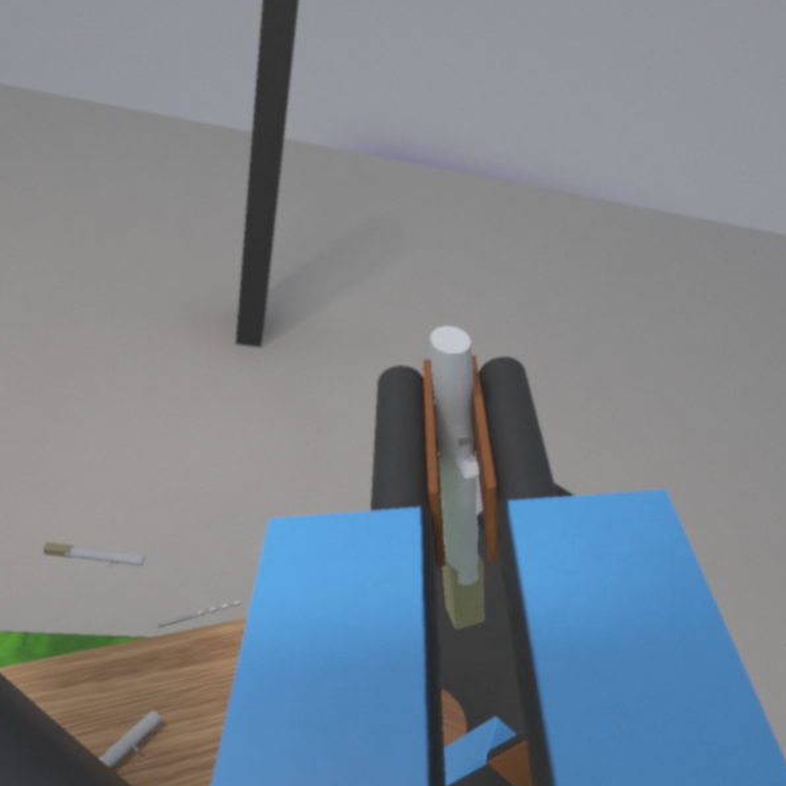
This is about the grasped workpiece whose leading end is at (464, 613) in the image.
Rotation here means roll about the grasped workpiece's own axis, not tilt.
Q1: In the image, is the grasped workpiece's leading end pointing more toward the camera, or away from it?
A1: away
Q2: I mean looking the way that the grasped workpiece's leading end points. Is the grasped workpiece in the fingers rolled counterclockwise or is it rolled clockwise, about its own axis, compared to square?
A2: counterclockwise
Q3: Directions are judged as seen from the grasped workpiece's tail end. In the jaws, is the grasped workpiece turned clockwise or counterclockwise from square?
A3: counterclockwise
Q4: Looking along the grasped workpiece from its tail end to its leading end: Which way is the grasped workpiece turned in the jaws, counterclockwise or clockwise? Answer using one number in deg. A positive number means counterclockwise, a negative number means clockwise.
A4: 16
